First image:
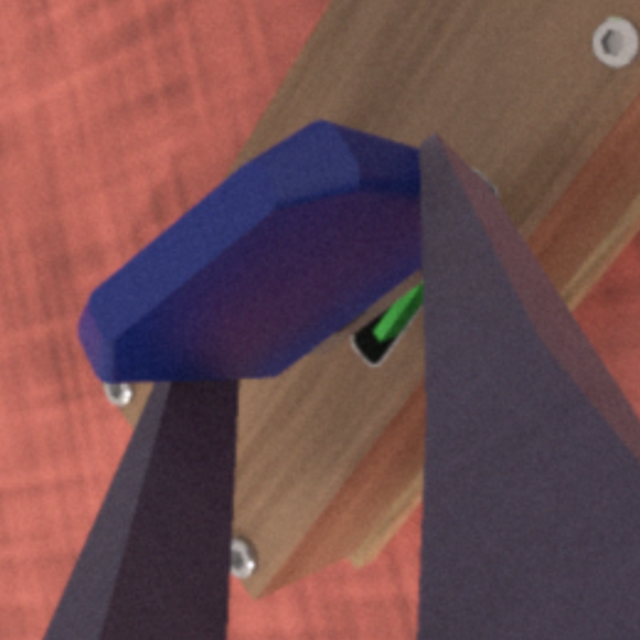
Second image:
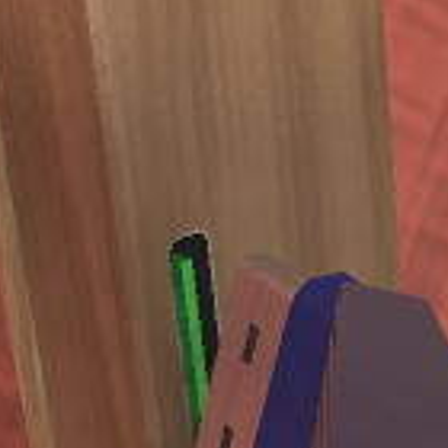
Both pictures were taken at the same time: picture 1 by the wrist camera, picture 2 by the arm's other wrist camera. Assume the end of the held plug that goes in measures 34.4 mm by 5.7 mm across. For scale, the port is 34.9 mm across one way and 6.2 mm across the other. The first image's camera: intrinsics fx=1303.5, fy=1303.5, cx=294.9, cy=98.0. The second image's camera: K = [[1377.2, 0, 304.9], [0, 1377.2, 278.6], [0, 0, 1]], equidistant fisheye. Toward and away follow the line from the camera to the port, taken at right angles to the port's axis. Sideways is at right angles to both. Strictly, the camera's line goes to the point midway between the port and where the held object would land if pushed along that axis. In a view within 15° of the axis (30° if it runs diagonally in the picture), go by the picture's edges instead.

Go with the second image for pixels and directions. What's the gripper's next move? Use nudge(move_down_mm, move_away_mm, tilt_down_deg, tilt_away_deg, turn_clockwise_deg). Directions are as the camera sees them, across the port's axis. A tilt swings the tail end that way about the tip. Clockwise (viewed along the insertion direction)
nudge(0.0, 0.0, -11, -9, -12)
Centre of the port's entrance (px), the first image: x=421, y=271
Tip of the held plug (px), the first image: x=399, y=275
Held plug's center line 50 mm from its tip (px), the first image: x=193, y=254
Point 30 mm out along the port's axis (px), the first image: x=284, y=301
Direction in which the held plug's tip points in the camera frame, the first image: [0.51, 0.16, 0.84]
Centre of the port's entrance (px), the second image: x=202, y=358
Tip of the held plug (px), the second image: x=227, y=369
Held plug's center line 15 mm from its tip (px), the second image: x=304, y=430
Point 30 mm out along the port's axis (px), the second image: x=358, y=431
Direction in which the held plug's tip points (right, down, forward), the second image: [-0.66, -0.46, 0.59]
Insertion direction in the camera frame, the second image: [-0.66, -0.25, 0.71]
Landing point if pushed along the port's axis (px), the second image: x=202, y=357
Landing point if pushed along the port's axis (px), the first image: x=421, y=270
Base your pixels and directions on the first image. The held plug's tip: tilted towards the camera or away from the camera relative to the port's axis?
Away
